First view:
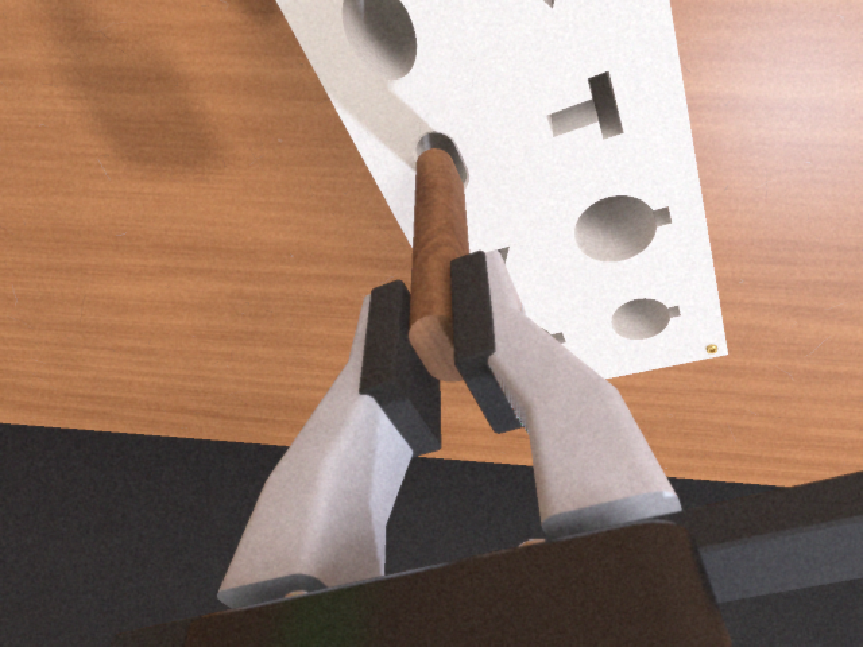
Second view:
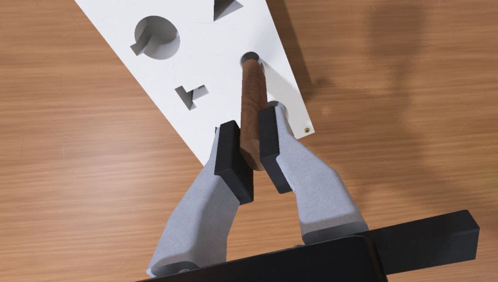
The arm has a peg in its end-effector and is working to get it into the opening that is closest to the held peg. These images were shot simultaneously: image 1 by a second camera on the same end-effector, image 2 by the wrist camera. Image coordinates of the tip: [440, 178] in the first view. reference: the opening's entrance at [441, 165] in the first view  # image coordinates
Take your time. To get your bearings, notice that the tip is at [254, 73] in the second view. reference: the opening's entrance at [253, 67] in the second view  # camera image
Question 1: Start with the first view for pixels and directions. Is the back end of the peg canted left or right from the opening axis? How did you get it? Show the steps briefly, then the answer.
Tip at [440, 178]
50 mm back along its center line: [442, 272]
If it were straight, that would be at [423, 278]
The difference has a component of 18.1 px right
At about 3.96 px/mm, that's 18.1 / 3.96 = 4.6 mm
Its back end leans asin(4.6 / 50) = 5° that way, so its tip points left
Final answer: Right

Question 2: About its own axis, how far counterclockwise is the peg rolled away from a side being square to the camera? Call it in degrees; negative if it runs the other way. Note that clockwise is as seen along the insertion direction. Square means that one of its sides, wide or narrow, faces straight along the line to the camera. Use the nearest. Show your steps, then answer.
Across its tip, its midline runs from [423, 185] to [457, 171]
Square to the camera, that would run from [421, 178] to [458, 177]
So it's rolled about 22° counterclockwise
Final answer: +22

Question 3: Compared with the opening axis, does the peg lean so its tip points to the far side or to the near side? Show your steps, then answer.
If it were straight, the peg would be seen about 30° from end-on
It's seen about 27° from end-on
Its back end leans 30 - 27 = 3° to the near side, so its tip points to the far side
Final answer: Far side
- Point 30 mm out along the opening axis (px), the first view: [432, 216]
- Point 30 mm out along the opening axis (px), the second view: [258, 88]
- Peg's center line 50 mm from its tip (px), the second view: [255, 118]
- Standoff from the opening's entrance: 8.9 mm
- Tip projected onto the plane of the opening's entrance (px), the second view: [252, 67]
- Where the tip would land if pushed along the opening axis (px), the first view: [442, 164]
